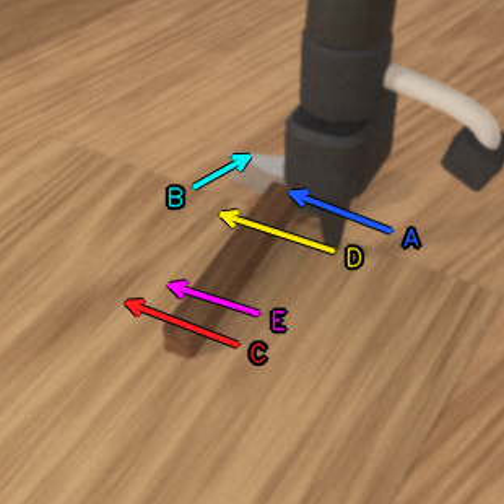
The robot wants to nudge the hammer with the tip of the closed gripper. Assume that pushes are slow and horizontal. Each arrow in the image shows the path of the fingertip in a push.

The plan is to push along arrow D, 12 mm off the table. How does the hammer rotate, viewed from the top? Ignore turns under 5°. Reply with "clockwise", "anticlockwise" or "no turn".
clockwise
